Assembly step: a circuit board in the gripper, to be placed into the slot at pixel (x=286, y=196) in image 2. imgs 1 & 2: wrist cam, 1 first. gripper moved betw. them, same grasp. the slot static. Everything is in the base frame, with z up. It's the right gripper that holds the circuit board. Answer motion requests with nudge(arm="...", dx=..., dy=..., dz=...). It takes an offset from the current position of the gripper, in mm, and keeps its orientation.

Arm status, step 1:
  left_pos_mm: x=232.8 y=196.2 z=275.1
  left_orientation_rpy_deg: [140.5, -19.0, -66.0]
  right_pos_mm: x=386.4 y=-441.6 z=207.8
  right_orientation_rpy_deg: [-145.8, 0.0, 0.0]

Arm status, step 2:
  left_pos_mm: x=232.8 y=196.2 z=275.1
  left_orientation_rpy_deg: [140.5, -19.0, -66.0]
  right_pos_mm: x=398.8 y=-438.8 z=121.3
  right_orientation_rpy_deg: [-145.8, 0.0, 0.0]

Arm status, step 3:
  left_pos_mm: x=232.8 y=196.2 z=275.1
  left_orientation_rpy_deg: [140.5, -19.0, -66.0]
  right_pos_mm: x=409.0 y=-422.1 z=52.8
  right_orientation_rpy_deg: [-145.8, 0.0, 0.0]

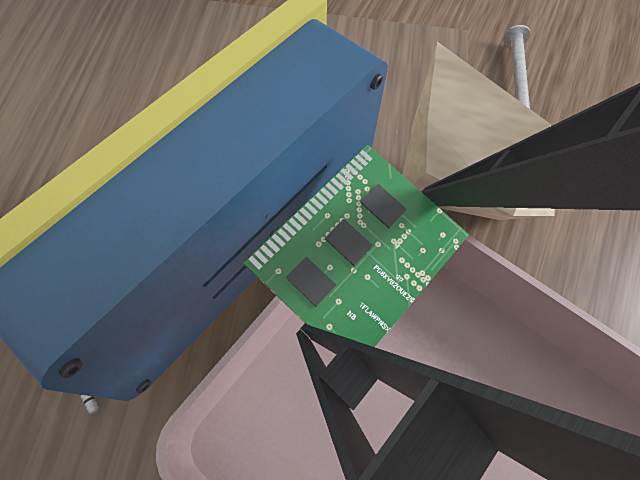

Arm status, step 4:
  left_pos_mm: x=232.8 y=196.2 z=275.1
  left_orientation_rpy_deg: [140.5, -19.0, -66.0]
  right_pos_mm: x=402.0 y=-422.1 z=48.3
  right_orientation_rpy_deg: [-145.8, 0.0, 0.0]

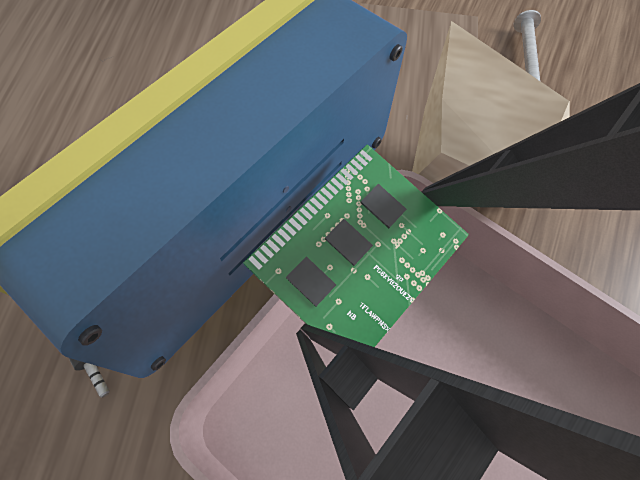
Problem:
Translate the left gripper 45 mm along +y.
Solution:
nudge(arm="left", dx=0.0, dy=45.0, dz=0.0)
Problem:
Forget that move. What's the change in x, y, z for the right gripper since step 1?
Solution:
x=15.6 y=19.5 z=-159.5
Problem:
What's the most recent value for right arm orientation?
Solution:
[-145.8, 0.0, 0.0]
